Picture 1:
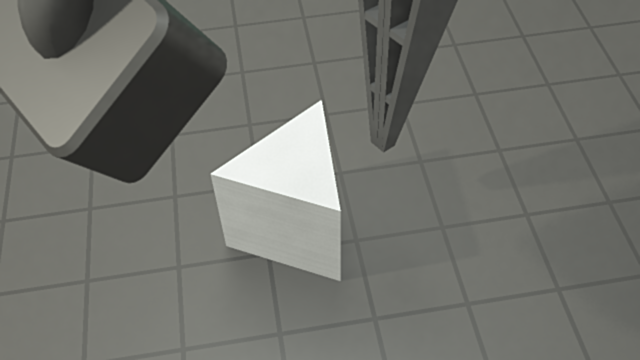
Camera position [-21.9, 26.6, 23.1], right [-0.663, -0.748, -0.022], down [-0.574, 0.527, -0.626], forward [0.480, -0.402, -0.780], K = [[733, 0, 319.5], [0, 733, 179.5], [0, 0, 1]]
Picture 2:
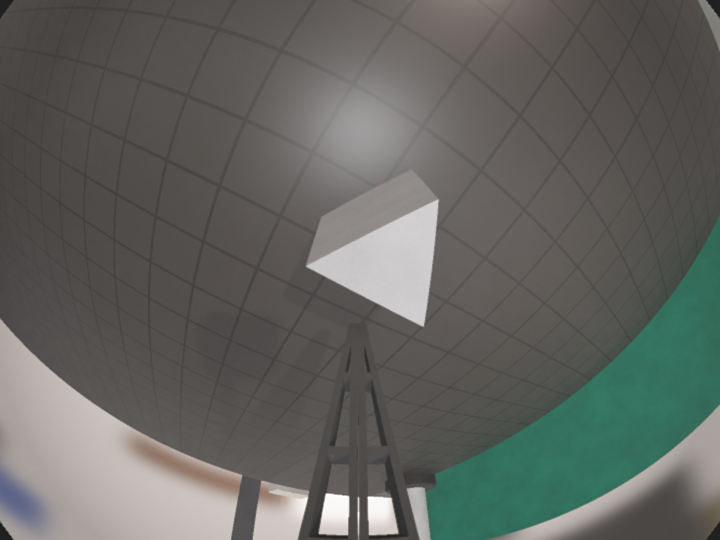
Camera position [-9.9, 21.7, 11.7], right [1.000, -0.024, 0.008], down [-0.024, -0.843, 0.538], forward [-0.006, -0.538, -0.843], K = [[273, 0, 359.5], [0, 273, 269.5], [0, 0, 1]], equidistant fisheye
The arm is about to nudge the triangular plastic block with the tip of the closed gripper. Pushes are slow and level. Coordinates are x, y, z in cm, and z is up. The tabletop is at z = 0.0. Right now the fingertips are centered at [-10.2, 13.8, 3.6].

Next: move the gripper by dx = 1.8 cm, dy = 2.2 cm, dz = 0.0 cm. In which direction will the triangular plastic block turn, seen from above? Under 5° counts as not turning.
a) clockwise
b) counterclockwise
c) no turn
b

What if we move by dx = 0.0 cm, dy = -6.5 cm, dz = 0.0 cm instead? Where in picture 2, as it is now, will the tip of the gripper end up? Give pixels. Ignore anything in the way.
[360, 404]

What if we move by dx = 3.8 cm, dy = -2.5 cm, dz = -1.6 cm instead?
[430, 337]

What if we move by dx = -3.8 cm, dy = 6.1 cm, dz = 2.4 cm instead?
[197, 213]

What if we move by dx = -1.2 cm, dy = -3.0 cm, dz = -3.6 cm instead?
[338, 321]
